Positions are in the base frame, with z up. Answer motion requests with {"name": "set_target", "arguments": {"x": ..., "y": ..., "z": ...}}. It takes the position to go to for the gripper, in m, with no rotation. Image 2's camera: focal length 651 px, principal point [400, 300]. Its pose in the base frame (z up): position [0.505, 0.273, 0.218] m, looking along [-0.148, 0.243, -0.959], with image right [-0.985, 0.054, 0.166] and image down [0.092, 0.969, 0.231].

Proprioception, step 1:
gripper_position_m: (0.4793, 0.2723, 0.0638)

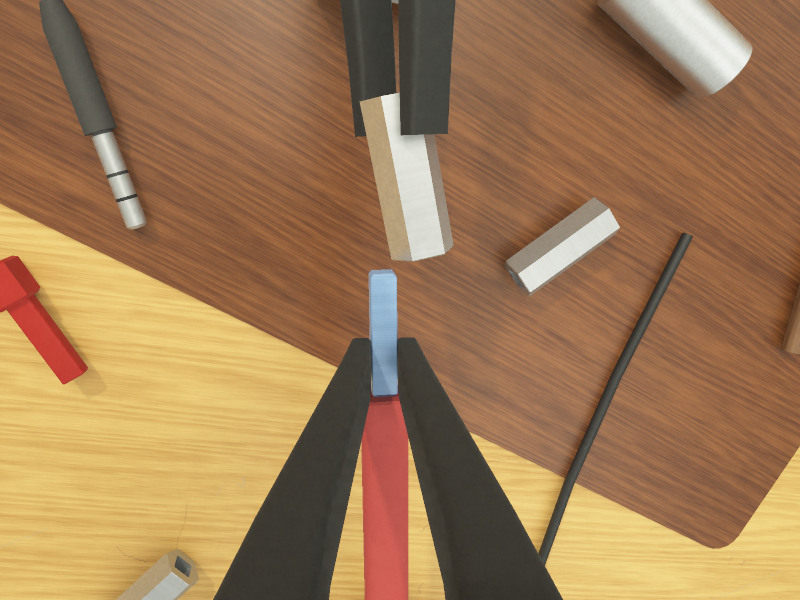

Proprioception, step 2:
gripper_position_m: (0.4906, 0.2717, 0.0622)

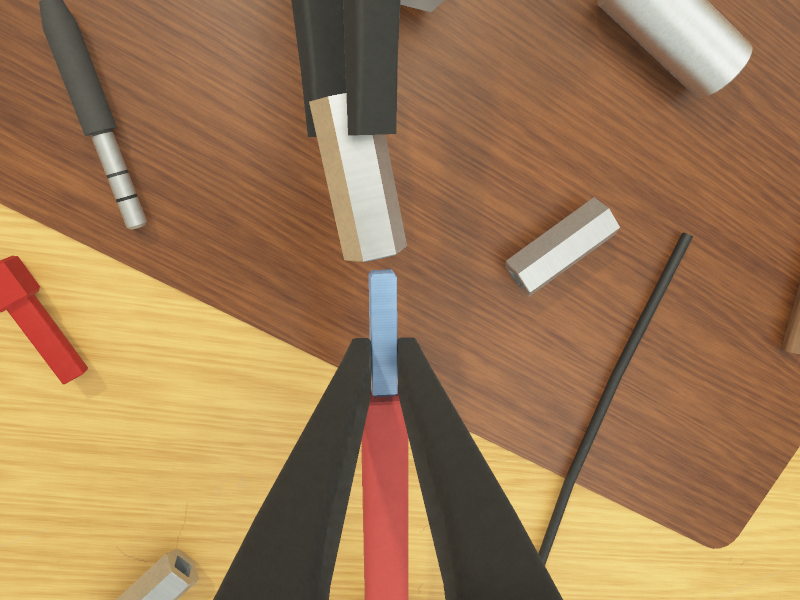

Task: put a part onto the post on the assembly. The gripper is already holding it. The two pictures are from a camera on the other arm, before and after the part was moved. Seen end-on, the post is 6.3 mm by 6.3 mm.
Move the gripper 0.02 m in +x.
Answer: {"name": "set_target", "arguments": {"x": 0.5106, "y": 0.2717, "z": 0.0622}}
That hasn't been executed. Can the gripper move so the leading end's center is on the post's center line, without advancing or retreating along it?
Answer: {"name": "set_target", "arguments": {"x": 0.4896, "y": 0.2718, "z": 0.0659}}
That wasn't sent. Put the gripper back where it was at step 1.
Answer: {"name": "set_target", "arguments": {"x": 0.4793, "y": 0.2723, "z": 0.0638}}
